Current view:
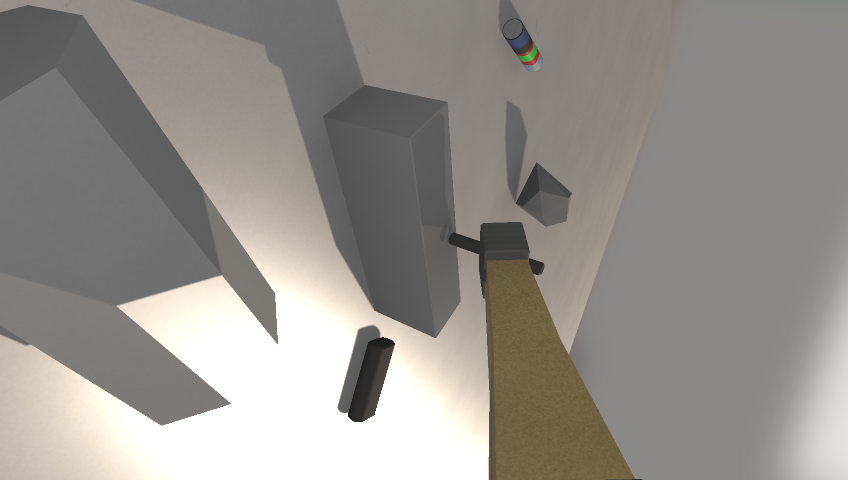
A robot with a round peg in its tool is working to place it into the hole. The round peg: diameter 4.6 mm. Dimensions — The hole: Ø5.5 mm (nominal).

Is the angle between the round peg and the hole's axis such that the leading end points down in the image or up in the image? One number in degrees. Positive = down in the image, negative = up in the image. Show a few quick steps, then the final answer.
Leading end at [451, 238]
30 mm back along its center line: [528, 264]
If it were straight, that would be at [528, 264]
The difference has a component of 0.3 px down in the image
At about 2.94 px/mm, that's 0.3 / 2.94 = 0.1 mm
Its rear end leans asin(0.1 / 30) = 0° that way
So: 0
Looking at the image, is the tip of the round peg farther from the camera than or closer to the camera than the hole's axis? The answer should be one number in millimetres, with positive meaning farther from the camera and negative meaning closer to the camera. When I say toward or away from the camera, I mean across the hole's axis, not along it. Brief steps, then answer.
Leading end at [451, 238], hole at [444, 232]
Gap along the axis ≈ 0.2 mm
Pushed straight in, it lands at [450, 237]
Its miss has a component of 7.7 px farther from the camera
Scale that way ≈ 1.08 px/mm
Offset = 7.7 / 1.08 = 7.1 mm
So: 7.1
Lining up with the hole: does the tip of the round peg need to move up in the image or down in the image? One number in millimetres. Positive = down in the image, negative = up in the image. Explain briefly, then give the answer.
Leading end at [451, 238], hole at [444, 232]
Gap along the axis ≈ 0.2 mm
Pushed straight in, it lands at [450, 237]
Its miss has a component of 3.1 px down in the image
Scale that way ≈ 2.77 px/mm
Offset = 3.1 / 2.77 = 1.1 mm
So: -1.1
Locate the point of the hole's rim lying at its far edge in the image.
[447, 233]
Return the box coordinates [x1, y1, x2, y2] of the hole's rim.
[440, 225, 448, 239]
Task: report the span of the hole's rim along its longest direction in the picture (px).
15 px
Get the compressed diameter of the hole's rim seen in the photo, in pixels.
6 px
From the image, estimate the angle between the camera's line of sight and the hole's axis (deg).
67 degrees
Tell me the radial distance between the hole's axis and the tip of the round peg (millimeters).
7.2 mm
